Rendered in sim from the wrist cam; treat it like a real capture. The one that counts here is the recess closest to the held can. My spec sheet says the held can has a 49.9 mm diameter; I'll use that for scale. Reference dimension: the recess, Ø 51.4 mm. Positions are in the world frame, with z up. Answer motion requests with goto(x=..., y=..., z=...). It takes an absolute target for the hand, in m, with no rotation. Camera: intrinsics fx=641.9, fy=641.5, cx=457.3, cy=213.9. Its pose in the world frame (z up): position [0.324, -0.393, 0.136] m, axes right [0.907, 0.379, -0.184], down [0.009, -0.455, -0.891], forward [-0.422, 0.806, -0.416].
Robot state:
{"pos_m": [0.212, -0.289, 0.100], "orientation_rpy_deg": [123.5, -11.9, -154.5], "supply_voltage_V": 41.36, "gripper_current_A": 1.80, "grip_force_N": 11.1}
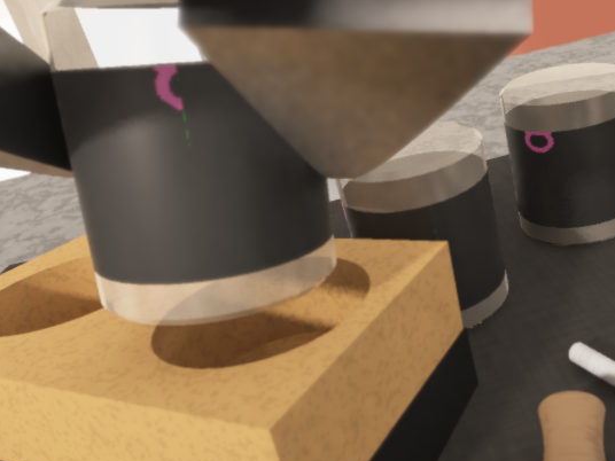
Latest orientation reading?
[123.5, -11.9, -154.5]
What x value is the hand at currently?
0.212
